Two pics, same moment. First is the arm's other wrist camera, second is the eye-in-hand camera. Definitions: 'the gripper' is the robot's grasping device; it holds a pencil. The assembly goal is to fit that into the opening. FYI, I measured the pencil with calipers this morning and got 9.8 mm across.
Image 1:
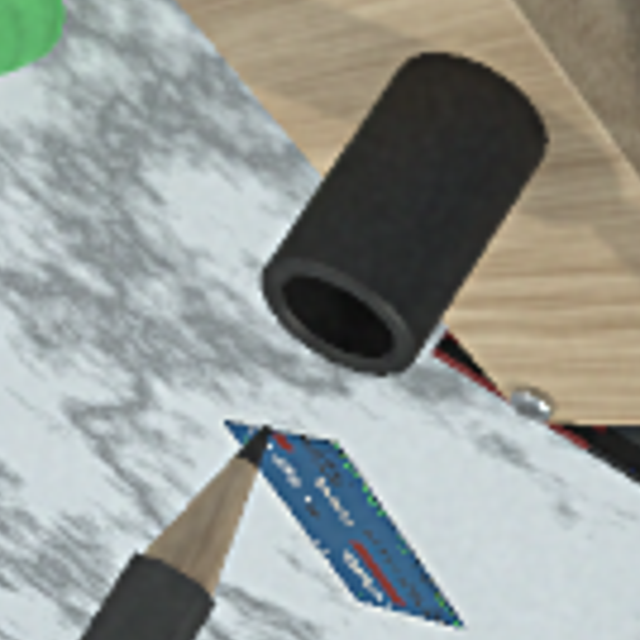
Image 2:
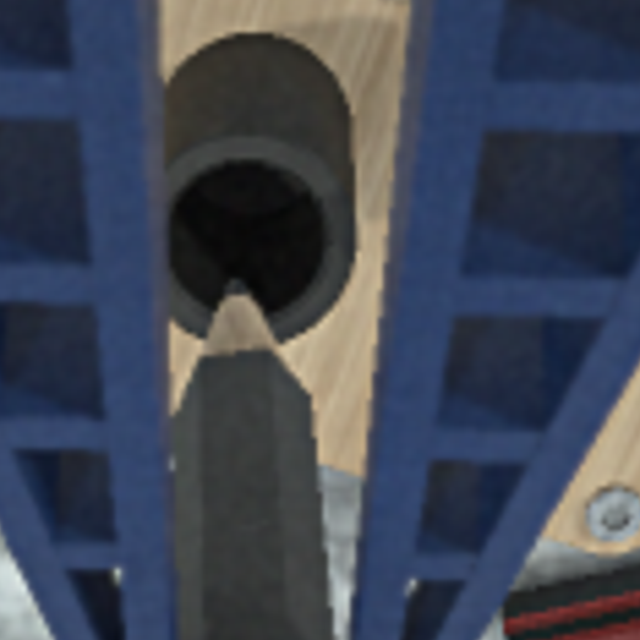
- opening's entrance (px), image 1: (334, 321)
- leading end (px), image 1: (268, 427)
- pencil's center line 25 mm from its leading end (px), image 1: (140, 634)
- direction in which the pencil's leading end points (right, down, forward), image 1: [0.52, -0.84, 0.16]
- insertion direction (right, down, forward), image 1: [0.54, -0.80, 0.27]
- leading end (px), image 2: (236, 285)
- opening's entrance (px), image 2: (245, 244)
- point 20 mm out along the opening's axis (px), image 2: (238, 337)
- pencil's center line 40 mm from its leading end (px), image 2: (251, 579)
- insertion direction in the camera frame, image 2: [0.05, -0.58, 0.81]
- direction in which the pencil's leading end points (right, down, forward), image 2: [0.00, -0.66, 0.75]
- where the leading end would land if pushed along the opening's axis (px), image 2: (241, 218)
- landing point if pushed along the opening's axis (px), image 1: (342, 314)
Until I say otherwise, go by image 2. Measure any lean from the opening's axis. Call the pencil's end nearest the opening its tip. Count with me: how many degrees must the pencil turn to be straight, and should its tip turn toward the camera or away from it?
6 degrees, away from the camera.
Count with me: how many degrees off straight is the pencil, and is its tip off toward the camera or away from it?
6 degrees, toward the camera.
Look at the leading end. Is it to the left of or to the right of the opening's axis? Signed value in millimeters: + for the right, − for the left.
0
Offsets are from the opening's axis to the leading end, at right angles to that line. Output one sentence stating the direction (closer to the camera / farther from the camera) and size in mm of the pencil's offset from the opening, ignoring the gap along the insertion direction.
The pencil is 2 mm closer to the camera.
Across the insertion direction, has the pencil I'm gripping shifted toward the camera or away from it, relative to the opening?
It has shifted toward the camera.
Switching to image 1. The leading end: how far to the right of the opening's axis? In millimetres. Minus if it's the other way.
0
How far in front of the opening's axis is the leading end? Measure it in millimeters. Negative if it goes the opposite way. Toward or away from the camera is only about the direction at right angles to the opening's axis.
2
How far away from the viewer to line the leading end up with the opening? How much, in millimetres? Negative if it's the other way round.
2
